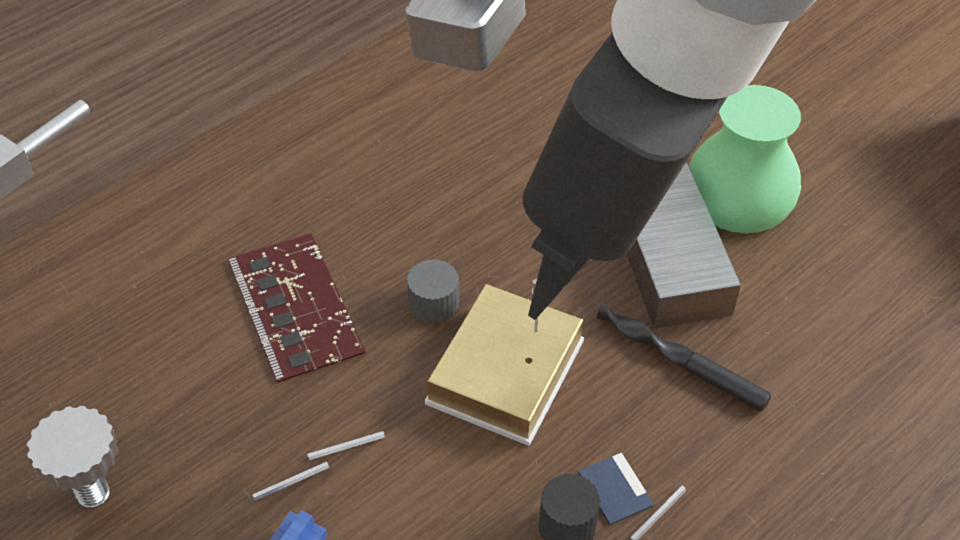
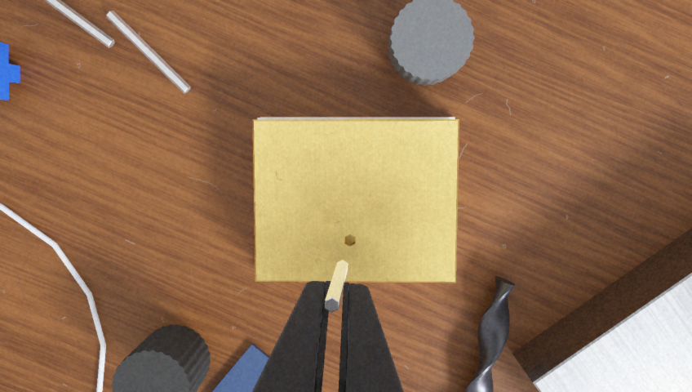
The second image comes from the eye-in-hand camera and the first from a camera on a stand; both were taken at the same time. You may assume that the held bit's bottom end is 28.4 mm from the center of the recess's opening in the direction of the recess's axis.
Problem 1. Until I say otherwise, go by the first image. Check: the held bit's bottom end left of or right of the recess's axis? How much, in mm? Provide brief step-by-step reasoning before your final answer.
Tip at [534, 330], recess at [528, 360]
Gap along the axis ≈ 28.4 mm
Pushed straight in, it lands at [531, 364]
Its miss has a component of 3.0 px right
Scale that way ≈ 1.99 px/mm
Offset = 3.0 / 1.99 = 1.5 mm
Answer: right, 1.5 mm
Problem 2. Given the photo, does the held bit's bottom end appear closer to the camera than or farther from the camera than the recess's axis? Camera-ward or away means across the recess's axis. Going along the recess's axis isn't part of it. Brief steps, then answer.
Tip at [534, 330], recess at [528, 360]
Gap along the axis ≈ 28.4 mm
Pushed straight in, it lands at [531, 364]
Its miss has a component of 3.8 px closer to the camera
Scale that way ≈ 1.61 px/mm
Offset = 3.8 / 1.61 = 2.4 mm
Answer: closer
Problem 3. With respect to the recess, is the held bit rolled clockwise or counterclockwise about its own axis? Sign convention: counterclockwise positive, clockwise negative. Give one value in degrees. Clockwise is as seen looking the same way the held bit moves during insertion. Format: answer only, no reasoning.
-4
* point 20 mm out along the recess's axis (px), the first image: [530, 336]
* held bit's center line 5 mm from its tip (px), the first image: [534, 324]
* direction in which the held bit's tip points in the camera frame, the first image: [0.00, 0.62, 0.79]
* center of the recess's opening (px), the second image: [349, 240]
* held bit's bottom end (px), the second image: [342, 265]
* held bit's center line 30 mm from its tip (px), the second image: [334, 293]
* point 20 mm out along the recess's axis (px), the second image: [348, 252]
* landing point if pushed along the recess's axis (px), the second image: [344, 246]
